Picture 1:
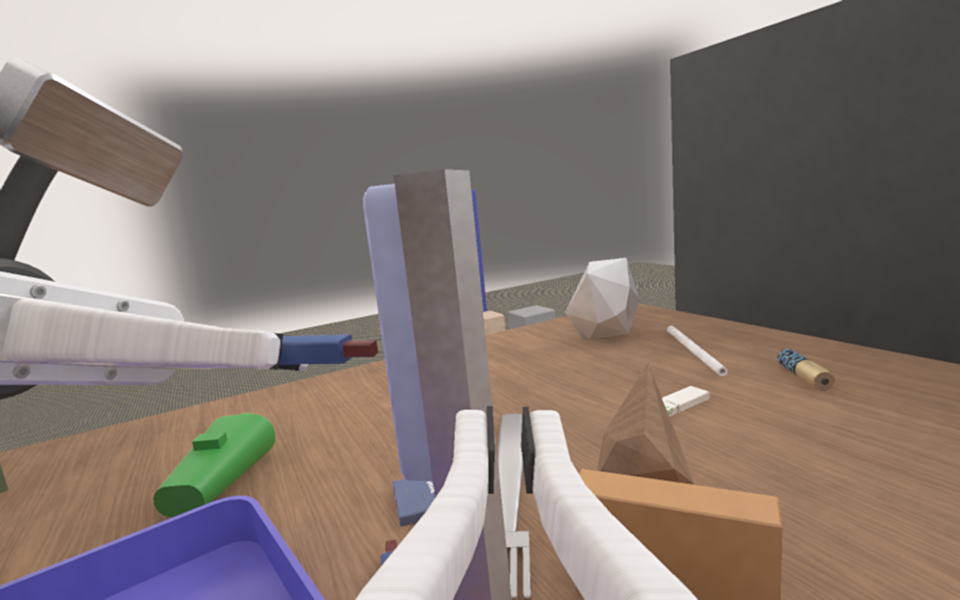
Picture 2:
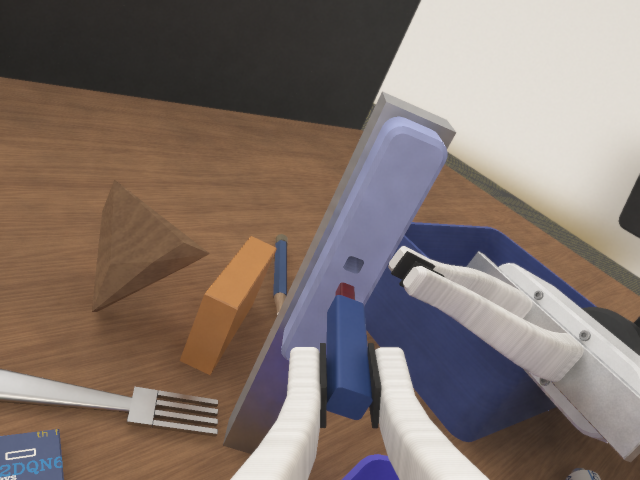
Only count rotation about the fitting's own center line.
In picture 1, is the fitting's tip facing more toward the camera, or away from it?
toward
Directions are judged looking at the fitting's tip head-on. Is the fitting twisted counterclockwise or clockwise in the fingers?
counterclockwise
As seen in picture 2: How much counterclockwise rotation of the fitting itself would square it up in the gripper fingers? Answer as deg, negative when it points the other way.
22
